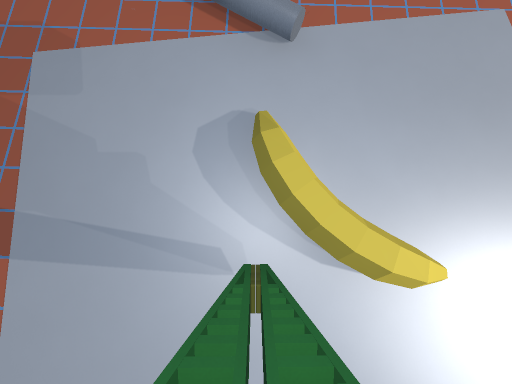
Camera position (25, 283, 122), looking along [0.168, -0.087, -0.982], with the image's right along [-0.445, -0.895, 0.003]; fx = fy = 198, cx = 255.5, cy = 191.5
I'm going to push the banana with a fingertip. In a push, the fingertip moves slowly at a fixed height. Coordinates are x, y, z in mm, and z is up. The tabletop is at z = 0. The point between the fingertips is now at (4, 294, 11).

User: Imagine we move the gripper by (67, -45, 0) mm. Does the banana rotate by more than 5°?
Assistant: Yes.
